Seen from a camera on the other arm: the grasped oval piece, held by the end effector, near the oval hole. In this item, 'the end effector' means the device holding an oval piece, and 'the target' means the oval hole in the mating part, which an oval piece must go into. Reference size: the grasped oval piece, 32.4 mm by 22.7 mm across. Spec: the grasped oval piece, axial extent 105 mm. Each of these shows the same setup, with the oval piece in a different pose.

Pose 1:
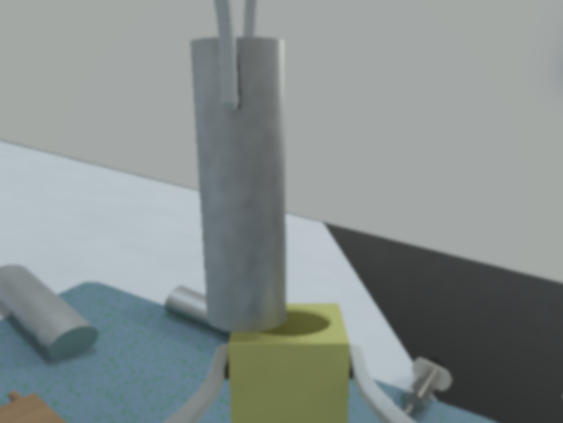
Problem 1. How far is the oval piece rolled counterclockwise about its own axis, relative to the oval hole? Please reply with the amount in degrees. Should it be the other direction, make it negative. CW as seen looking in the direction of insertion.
-2

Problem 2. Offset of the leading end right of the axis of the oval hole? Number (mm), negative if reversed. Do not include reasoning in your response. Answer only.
-17
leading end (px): [247, 316]
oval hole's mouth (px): [289, 320]

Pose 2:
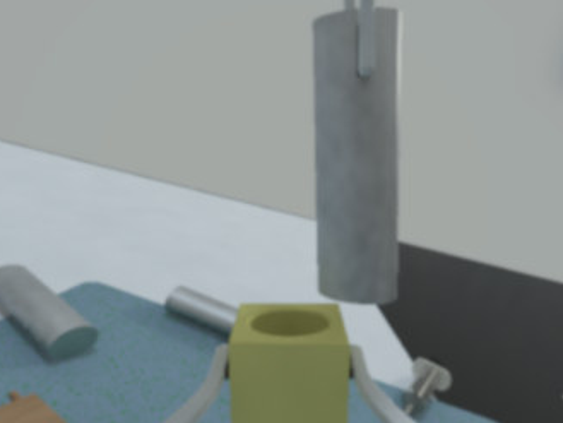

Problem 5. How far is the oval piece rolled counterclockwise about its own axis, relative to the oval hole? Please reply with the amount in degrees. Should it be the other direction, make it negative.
-24

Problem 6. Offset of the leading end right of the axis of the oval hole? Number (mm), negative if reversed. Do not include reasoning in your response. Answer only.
27
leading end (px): [356, 292]
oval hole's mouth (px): [289, 320]
